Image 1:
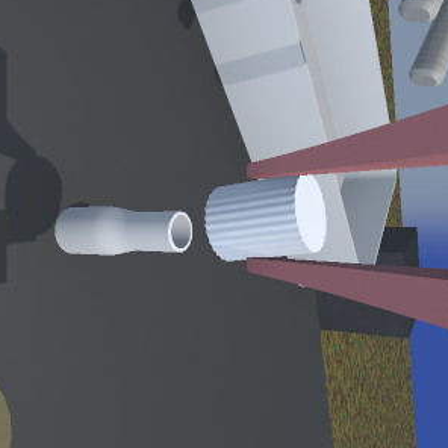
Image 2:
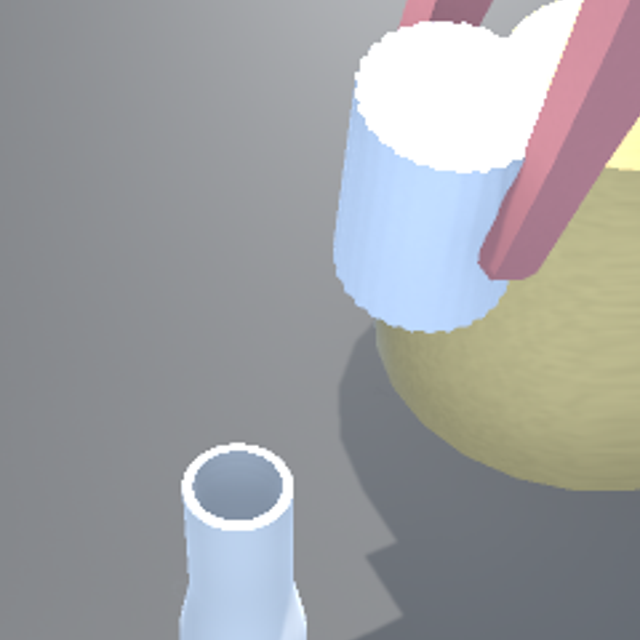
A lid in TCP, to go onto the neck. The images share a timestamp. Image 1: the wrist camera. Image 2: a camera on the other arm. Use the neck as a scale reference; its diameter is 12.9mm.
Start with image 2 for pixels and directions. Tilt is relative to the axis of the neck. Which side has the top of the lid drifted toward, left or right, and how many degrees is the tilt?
Right, 4°
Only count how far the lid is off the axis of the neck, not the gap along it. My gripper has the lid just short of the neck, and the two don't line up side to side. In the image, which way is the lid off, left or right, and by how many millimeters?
Right, 19.8 mm
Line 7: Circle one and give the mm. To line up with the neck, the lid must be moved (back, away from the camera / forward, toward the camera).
Forward, toward the camera, 7.4 mm
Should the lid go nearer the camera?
Yes
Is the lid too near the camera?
No
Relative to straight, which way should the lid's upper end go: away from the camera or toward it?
Its upper end should go away from the camera.
